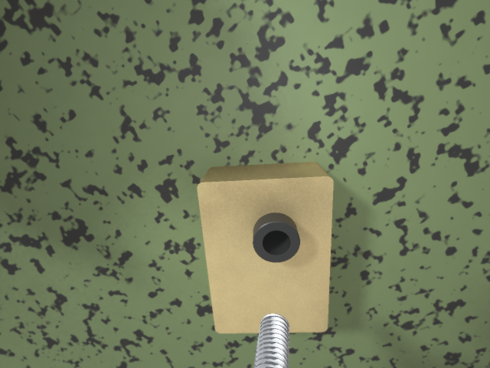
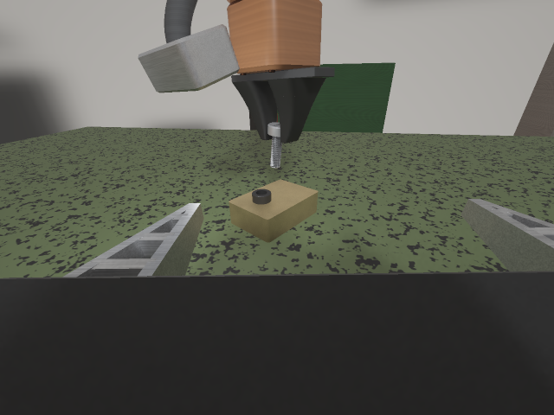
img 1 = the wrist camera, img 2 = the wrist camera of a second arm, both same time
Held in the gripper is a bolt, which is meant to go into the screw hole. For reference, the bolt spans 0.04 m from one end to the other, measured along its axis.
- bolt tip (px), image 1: [274, 324]
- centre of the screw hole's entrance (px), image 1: [276, 243]
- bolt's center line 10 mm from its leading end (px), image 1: [272, 350]
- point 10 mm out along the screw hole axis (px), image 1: [278, 257]
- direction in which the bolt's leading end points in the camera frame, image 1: [0.17, -0.31, 0.93]
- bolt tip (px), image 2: [275, 166]
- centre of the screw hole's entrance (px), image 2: [261, 192]
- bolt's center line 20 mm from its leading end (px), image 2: [276, 146]
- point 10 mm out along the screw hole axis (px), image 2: [261, 183]
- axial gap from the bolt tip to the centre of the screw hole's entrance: 23 mm
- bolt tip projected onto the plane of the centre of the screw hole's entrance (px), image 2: [275, 187]
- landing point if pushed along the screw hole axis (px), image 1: [271, 279]
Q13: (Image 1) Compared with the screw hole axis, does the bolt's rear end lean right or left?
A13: left
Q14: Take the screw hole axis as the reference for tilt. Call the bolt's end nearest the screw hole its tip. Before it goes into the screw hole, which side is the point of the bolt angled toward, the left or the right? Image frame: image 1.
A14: It's angled toward the right.
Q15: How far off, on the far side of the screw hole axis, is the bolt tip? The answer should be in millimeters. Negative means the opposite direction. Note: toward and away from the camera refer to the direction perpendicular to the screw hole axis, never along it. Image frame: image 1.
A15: +17
